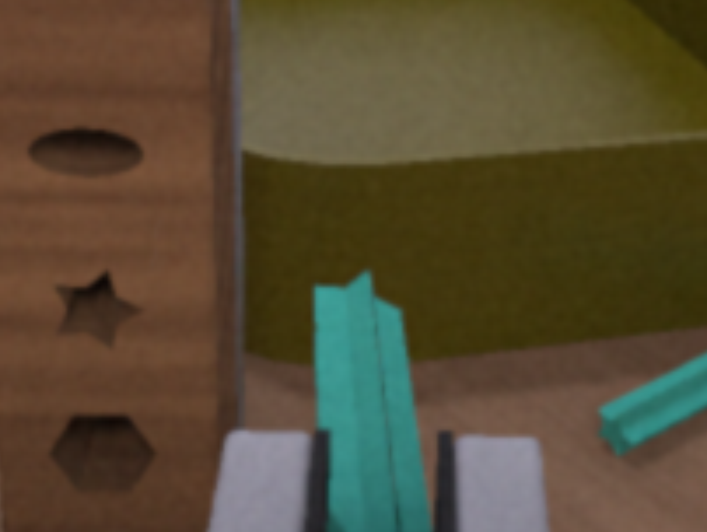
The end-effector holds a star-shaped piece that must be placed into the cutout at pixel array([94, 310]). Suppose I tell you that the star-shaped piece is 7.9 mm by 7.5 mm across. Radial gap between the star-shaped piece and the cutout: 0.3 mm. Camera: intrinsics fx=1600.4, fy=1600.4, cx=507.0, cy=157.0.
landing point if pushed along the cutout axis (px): (353, 228)
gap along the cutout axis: 15.6 mm
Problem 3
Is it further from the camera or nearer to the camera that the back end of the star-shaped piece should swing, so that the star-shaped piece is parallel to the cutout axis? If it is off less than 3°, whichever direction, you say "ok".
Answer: further
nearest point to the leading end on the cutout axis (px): (68, 397)
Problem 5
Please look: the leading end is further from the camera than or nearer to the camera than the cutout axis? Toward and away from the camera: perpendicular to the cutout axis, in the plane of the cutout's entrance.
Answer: nearer
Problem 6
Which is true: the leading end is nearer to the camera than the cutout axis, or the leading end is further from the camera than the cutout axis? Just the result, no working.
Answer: nearer
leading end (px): (352, 308)
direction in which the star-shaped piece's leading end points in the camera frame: [-0.13, -0.36, 0.93]
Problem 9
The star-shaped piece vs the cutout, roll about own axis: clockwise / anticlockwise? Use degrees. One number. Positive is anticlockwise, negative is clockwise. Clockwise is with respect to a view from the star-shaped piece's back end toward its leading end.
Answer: 0
